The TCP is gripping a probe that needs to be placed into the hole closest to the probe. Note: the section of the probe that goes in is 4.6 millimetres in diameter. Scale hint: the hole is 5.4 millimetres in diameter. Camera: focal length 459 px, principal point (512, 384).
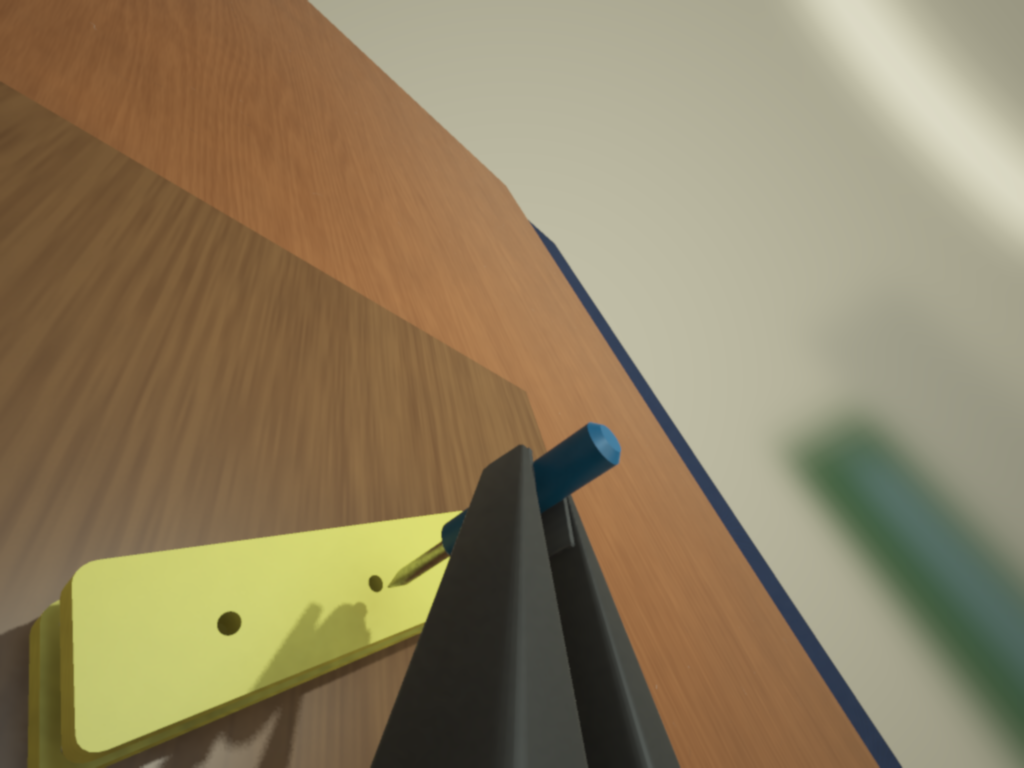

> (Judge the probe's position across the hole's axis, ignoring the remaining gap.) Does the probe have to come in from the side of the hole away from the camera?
No

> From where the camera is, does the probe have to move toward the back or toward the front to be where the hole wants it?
back

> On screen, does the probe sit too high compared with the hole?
No

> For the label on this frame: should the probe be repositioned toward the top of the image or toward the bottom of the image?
Top

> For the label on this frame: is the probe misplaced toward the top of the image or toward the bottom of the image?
Bottom
